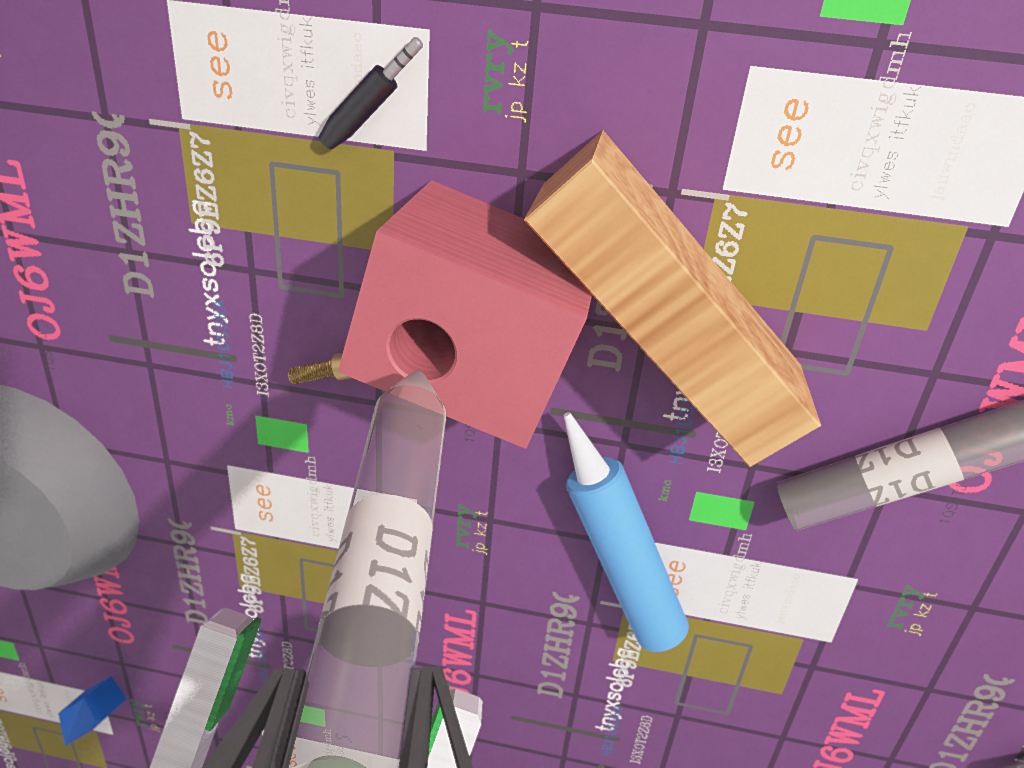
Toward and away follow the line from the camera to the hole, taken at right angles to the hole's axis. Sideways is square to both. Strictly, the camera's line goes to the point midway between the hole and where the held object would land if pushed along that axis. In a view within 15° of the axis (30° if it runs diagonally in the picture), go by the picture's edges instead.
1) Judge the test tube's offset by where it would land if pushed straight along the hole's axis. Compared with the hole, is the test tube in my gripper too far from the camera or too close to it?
It's too far from the camera.

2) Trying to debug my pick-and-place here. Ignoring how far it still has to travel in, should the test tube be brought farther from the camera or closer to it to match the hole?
Closer

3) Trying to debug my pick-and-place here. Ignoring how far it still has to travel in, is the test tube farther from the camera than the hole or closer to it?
Farther

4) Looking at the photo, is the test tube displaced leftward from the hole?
No

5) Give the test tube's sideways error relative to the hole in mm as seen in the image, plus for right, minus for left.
+2.7 mm

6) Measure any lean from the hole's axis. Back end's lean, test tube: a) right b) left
a
